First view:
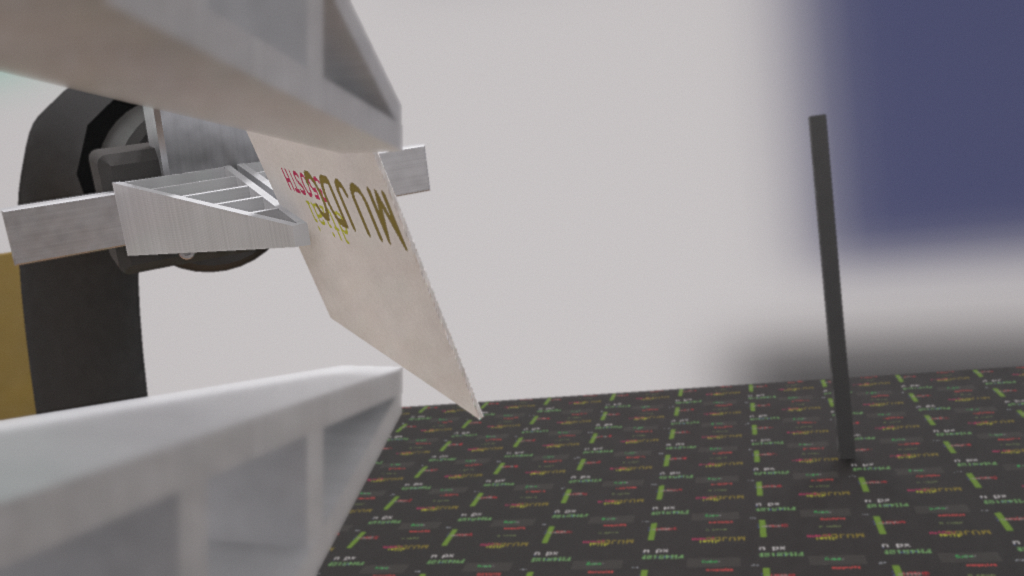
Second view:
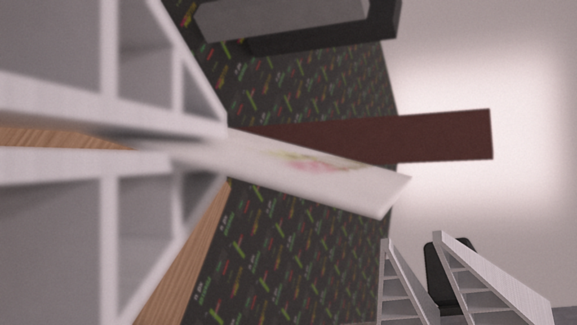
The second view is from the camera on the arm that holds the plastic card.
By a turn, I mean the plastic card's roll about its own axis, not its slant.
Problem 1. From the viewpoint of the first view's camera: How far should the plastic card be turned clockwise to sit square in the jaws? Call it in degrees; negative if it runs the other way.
15
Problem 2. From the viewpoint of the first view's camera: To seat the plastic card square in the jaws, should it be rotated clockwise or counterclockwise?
clockwise
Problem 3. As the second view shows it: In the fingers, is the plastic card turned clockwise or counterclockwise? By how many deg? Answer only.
15 deg clockwise
